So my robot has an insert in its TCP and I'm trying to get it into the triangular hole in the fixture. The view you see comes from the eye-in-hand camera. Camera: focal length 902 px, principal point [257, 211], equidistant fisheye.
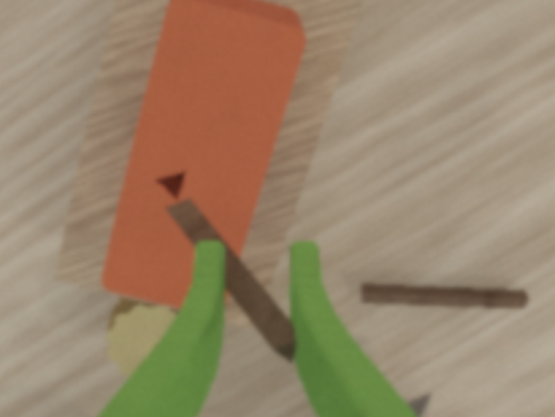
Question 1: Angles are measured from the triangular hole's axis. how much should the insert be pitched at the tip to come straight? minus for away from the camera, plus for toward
-3°
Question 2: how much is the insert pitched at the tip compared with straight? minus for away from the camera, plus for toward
+3°
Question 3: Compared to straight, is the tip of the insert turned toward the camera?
Yes
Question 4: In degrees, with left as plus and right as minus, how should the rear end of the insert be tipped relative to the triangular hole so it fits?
+26°
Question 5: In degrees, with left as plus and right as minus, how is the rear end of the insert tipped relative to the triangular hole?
-26°
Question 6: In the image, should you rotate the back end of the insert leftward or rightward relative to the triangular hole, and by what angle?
Leftward, 26°
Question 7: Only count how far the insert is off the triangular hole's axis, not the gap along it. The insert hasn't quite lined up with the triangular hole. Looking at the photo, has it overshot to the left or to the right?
It has overshot to the right.
